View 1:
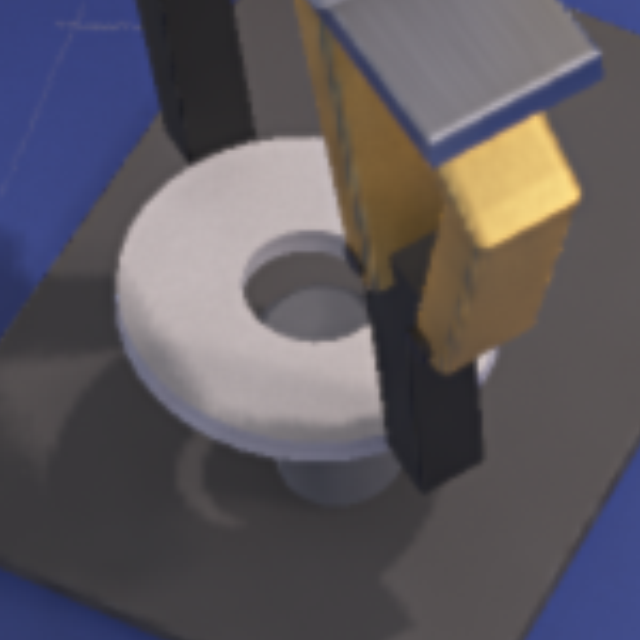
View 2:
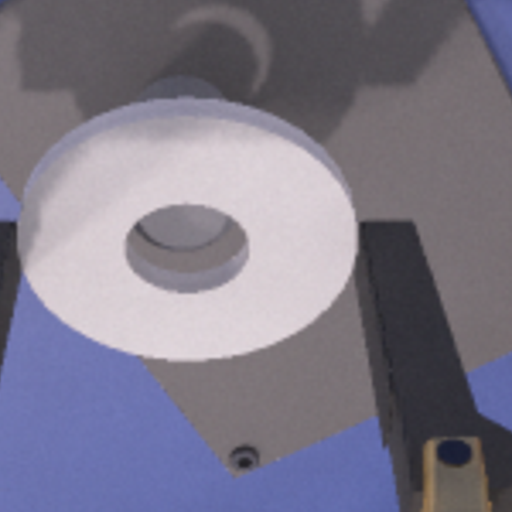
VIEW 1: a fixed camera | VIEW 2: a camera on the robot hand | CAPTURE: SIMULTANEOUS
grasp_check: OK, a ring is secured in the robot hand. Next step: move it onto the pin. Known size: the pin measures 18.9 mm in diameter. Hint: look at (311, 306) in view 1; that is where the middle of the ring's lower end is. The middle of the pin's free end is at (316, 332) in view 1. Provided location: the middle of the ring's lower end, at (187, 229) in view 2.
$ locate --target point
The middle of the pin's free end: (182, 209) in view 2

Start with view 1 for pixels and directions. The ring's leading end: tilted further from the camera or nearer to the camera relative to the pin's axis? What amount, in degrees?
Nearer, 3.1°

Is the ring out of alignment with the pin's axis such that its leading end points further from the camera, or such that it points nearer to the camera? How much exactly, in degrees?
Nearer, 3.1°

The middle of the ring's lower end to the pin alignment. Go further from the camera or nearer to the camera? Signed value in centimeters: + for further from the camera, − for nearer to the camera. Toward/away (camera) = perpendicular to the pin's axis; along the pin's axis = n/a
-0.08

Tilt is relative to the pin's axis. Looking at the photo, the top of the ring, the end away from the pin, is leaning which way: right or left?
right
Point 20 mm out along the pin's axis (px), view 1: (298, 254)
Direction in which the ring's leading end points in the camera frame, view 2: [-0.01, -0.61, 0.79]
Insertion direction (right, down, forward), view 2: [-0.02, -0.44, 0.90]
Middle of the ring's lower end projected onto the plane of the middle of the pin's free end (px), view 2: (186, 211)
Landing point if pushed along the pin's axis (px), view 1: (315, 327)
